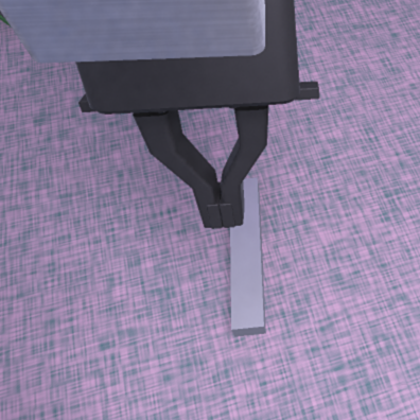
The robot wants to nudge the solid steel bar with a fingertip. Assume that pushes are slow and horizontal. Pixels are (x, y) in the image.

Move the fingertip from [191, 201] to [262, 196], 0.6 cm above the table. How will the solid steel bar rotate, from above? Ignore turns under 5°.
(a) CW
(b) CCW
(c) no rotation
a
